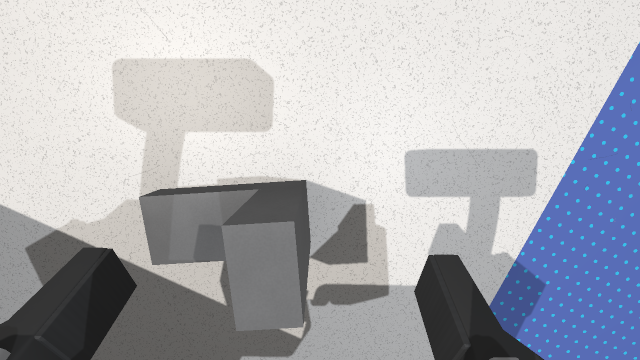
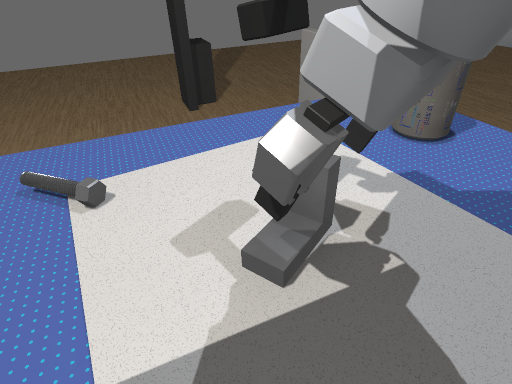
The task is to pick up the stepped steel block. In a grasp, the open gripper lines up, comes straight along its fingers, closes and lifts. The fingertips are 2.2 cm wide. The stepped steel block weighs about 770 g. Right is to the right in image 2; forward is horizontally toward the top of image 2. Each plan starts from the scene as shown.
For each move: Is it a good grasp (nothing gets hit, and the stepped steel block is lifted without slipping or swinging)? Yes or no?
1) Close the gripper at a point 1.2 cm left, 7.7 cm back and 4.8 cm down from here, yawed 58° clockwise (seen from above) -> No
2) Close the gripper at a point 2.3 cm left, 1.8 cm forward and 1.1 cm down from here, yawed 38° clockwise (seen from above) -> No
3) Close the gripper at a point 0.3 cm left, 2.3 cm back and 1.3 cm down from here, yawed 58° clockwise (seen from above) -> No
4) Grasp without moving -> Yes
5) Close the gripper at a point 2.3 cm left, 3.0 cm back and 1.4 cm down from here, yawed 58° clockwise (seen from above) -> No
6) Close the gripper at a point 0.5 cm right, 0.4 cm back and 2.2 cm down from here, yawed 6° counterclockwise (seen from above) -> Yes
